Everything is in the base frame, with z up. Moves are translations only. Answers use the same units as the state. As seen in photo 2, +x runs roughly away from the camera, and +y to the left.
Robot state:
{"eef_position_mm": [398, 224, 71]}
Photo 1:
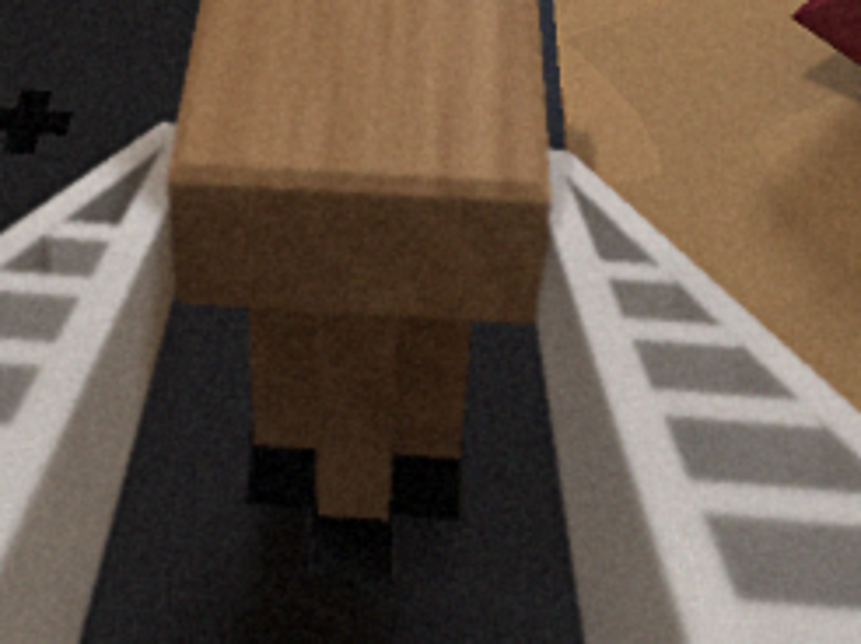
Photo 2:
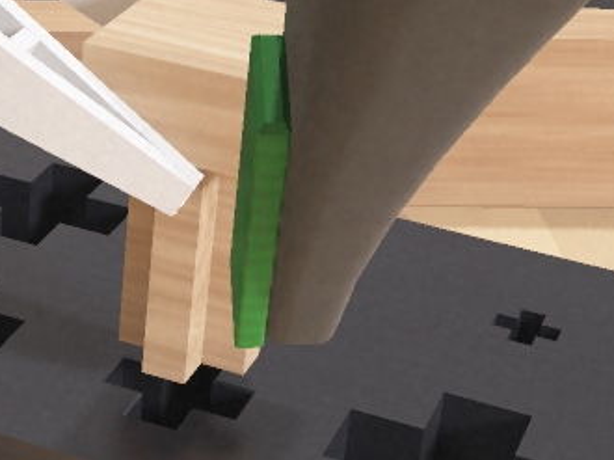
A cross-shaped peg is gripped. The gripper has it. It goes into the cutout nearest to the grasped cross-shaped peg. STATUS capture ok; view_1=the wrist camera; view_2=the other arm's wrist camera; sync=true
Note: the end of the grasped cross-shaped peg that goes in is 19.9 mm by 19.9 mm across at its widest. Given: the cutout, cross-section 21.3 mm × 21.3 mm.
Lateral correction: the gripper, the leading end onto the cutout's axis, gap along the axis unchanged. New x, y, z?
[398, 225, 71]
